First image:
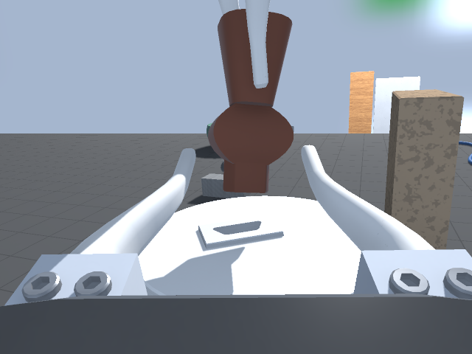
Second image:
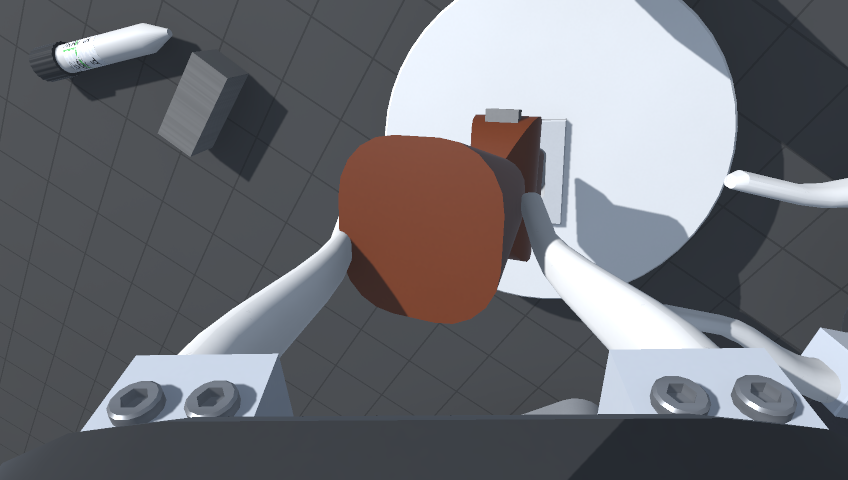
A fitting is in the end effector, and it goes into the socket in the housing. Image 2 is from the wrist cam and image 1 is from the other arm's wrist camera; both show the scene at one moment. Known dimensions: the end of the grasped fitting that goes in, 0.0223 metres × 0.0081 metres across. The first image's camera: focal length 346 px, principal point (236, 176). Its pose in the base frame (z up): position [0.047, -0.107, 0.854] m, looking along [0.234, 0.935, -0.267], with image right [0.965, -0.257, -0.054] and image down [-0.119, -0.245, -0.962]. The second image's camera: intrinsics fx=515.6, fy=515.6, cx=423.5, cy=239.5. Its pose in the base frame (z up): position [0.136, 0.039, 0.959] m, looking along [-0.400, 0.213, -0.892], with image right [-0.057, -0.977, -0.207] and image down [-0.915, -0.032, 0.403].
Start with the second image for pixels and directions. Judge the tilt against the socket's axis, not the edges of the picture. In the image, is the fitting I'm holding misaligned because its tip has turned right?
Yes
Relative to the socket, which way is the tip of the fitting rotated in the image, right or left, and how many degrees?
Right, 14 degrees
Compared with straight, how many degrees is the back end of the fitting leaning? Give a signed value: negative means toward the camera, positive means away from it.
-8°
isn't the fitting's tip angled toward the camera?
no
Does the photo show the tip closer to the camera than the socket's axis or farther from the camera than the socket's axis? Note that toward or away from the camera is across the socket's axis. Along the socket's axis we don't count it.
closer
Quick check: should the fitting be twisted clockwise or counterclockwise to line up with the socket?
counterclockwise
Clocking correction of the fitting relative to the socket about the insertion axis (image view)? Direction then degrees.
CCW 2 deg
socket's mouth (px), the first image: (239, 228)
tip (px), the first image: (247, 192)
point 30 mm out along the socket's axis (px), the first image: (235, 167)
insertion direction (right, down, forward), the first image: [0.05, 0.96, 0.27]
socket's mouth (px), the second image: (530, 174)
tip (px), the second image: (529, 175)
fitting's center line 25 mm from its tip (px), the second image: (505, 187)
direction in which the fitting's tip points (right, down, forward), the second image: [0.44, -0.24, 0.87]
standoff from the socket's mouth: 1.73 cm
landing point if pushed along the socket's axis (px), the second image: (531, 160)
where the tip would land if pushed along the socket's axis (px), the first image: (249, 226)
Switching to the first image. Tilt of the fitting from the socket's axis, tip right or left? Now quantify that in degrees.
5 degrees left
